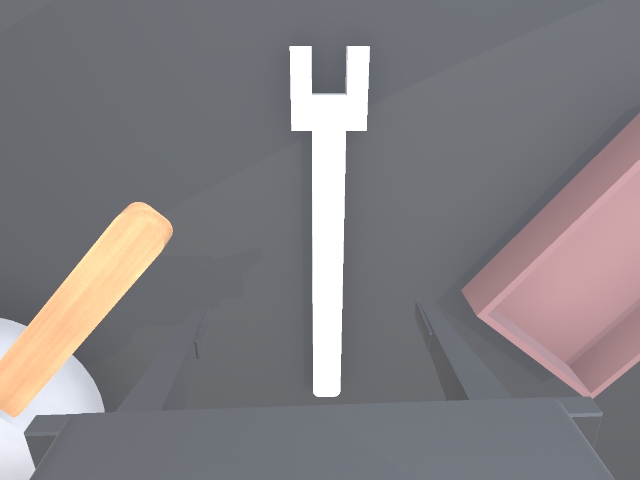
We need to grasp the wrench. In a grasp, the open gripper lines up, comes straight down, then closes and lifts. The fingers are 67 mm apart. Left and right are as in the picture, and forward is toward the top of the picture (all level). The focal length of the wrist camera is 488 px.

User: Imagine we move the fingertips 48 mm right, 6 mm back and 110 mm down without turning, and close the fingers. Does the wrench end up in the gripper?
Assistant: No.

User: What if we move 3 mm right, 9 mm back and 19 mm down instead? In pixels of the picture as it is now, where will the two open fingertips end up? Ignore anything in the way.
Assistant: (230, 309) and (410, 303)
